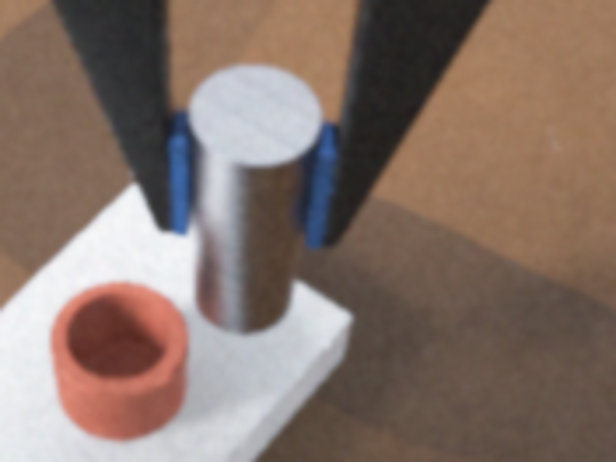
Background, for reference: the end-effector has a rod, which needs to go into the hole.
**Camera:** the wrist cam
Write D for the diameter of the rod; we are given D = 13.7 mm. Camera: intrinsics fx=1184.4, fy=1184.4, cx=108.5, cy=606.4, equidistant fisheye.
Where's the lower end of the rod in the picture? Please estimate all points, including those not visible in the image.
x=243, y=290

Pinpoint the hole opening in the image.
x=118, y=335

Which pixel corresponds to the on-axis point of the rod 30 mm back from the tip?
x=252, y=157

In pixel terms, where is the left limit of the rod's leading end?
x=191, y=289

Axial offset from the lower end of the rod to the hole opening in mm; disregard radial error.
5.8 mm

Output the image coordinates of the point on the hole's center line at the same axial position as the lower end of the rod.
x=116, y=311

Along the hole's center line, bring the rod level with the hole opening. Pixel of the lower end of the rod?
x=240, y=314

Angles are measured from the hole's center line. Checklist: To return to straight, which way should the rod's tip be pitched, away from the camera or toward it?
The tip should be pitched 5° toward the camera.

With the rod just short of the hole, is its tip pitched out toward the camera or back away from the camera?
Back away from the camera

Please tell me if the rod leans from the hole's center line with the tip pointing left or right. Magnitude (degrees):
right, 1°

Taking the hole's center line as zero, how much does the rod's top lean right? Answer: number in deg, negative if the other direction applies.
-1

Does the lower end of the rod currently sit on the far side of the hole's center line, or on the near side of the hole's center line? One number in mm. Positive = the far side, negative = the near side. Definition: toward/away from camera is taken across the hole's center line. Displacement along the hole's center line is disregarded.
+3.8

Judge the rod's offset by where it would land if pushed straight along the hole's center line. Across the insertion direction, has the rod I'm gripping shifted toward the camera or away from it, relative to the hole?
It has shifted away from the camera.

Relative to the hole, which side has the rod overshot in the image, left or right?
Right

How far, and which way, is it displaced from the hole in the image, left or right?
16.7 mm right
